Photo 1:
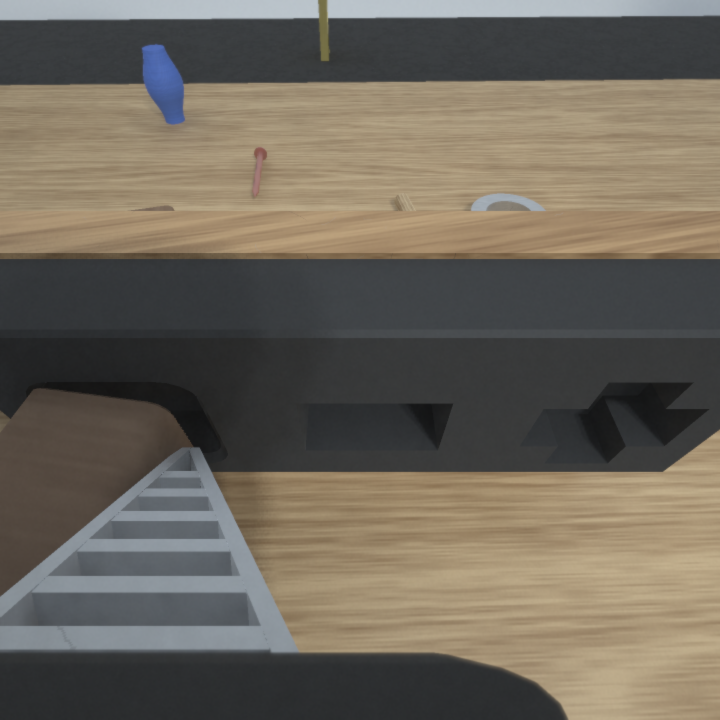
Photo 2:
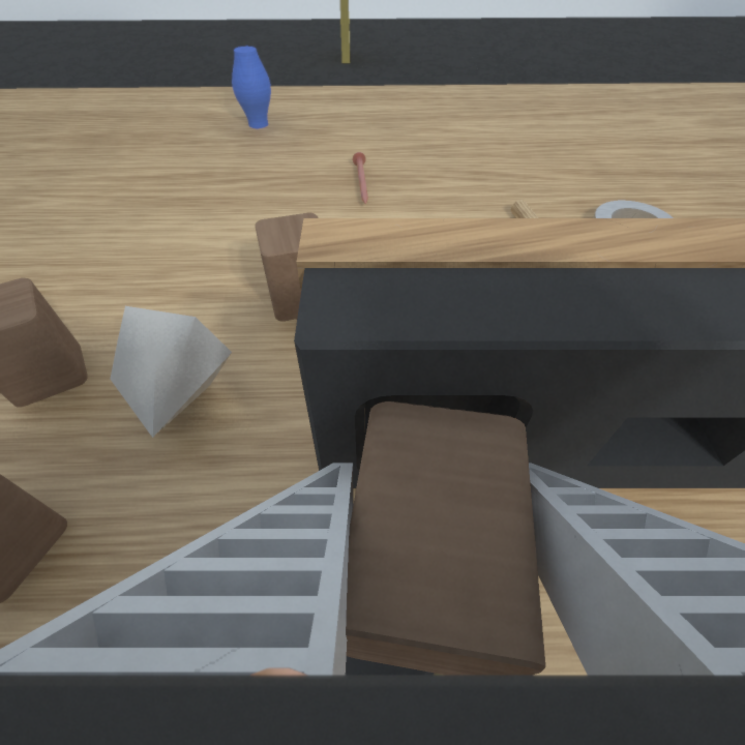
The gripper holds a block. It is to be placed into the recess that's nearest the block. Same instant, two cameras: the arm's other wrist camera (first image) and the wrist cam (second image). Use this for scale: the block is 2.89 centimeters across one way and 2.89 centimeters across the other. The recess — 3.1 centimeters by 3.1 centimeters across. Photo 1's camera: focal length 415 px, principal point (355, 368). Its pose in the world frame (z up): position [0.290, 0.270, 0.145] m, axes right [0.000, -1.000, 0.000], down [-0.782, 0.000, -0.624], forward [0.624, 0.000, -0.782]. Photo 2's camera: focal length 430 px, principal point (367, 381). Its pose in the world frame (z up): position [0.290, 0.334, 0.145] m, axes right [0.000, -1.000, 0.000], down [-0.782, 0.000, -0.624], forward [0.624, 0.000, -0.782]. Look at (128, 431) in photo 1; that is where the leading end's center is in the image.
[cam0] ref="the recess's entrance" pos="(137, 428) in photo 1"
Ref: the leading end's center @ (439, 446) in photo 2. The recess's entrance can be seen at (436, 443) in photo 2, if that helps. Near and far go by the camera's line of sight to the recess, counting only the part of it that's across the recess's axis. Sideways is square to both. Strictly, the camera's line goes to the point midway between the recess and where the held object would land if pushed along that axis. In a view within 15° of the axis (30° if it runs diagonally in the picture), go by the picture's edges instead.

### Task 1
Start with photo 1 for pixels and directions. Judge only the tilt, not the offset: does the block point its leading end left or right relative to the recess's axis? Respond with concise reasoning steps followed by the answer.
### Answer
Leading end at (128, 431)
20 mm back along its center line: (76, 524)
If it were straight, that would be at (91, 525)
The difference has a component of 15.2 px left
At about 6.11 px/mm, that's 15.2 / 6.11 = 2.5 mm
Its rear end leans asin(2.5 / 20) = 7° that way, so its leading end points right
Answer: right

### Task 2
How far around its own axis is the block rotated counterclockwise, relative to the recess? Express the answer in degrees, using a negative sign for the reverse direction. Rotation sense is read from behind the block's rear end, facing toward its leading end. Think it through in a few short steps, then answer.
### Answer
Across its leading end, its midline runs from (68, 422) to (189, 439)
Matched to the recess, that would run from (68, 422) to (189, 439)
So it's rolled about 0°
Answer: 0

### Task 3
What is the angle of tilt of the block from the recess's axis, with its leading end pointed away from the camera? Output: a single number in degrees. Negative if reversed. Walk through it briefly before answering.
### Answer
Leading end at (128, 431)
20 mm back along its center line: (76, 524)
If it were straight, that would be at (91, 525)
The difference has a component of 2.8 px farther from the camera
At about 1.58 px/mm, that's 2.8 / 1.58 = 1.8 mm
Its rear end leans asin(1.8 / 20) = 5° that way, so its leading end points closer to the camera
Answer: -5

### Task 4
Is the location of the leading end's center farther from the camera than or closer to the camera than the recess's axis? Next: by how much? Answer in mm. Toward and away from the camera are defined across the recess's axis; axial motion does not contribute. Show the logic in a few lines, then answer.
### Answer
Photo 1: leading end at (128, 431), recess at (137, 428)
Photo 2: leading end at (439, 446), recess at (436, 443)
Let g be the gap along the axis, d the offset away from photo 1's camera, and s the offset to the right in photo 1
s ≈ -1.7 mm
In photo 1 it looks 0.9 mm out along the axis: 0.89 g + 0.45 d = 0.9
In photo 2 it looks 0.5 mm across the axis (right is positive): -0.67 d + 0.74 s = 0.5
Solving: g = 2.3 mm, d = -2.6 mm
Answer: closer, 2.6 mm

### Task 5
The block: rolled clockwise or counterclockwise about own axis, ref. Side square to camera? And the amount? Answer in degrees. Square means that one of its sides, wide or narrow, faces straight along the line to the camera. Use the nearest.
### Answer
counterclockwise, 35°
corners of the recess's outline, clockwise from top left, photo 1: (26, 388), (184, 388), (224, 460), (101, 460)
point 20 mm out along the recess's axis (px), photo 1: (104, 518)
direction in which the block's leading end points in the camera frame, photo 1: [0.15, -0.78, 0.61]
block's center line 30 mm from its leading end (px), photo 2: (429, 604)
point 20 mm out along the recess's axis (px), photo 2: (447, 536)
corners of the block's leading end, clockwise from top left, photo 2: (374, 399), (526, 418), (491, 484), (372, 467)
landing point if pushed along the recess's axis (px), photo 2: (437, 436)
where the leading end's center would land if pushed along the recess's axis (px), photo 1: (131, 421)
